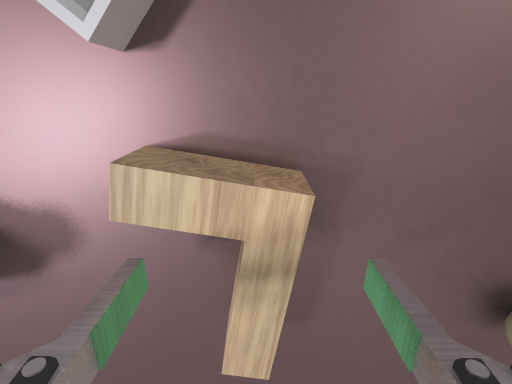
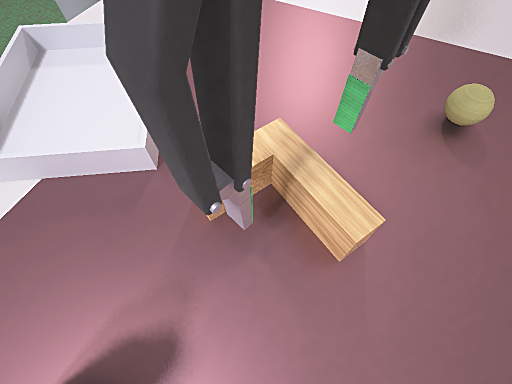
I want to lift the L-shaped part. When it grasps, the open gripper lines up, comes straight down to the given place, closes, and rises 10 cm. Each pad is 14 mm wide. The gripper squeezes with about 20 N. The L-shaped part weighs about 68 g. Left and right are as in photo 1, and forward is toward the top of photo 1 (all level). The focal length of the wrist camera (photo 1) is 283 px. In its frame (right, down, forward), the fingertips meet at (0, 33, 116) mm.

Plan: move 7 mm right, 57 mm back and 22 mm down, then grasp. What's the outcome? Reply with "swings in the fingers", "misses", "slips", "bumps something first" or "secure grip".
secure grip

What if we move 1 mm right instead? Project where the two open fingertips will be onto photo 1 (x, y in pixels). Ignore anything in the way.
(148, 273) and (367, 274)

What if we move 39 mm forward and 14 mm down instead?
(146, 173) and (365, 174)

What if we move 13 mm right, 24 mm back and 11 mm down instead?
(187, 301) and (376, 302)

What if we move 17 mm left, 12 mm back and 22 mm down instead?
(130, 266) and (312, 267)
